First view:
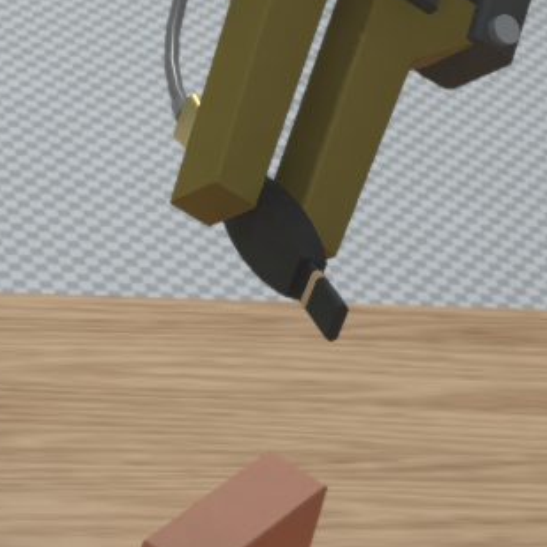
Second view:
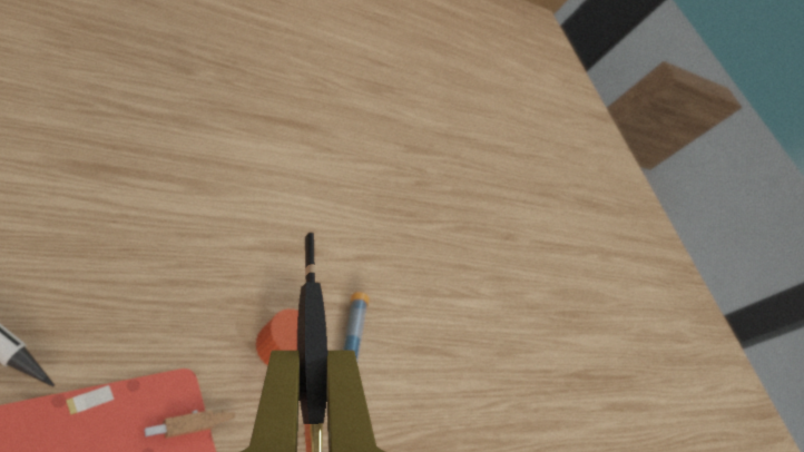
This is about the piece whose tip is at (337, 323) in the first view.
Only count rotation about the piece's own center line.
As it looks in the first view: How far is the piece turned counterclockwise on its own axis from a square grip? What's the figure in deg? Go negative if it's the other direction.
+15
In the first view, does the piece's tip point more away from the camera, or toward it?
Toward
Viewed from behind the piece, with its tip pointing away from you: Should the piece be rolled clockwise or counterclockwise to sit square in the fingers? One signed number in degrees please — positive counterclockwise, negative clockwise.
+15
